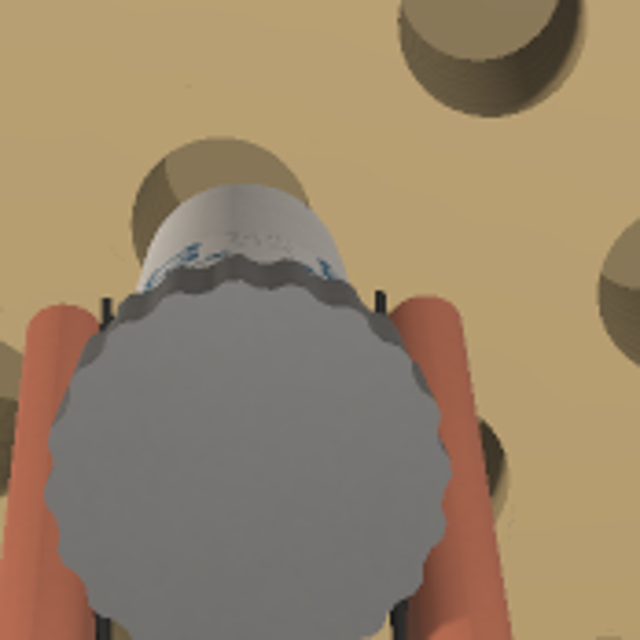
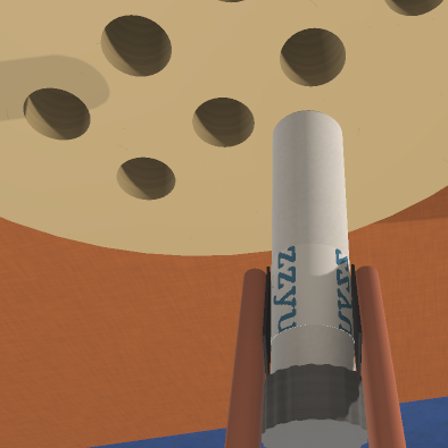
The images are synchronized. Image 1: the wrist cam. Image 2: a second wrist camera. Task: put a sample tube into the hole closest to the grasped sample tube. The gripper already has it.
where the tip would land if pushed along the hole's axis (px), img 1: (260, 211)
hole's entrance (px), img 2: (312, 58)
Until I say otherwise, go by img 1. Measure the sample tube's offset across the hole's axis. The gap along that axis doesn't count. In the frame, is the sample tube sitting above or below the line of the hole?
Above
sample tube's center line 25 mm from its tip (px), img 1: (244, 330)
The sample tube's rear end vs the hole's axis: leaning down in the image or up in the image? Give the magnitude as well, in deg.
7° up
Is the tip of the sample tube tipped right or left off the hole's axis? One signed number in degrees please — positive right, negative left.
-4
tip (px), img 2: (307, 133)
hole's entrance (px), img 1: (221, 228)
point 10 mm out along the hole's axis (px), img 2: (316, 83)
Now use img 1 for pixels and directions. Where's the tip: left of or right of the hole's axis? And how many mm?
3.5 mm right
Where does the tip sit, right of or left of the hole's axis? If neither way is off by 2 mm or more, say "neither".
right
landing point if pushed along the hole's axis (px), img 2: (298, 64)
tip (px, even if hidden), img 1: (243, 282)
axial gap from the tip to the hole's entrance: 26.3 mm
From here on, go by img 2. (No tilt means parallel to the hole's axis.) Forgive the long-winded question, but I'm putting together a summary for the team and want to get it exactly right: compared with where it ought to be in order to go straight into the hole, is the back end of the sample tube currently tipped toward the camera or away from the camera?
Away
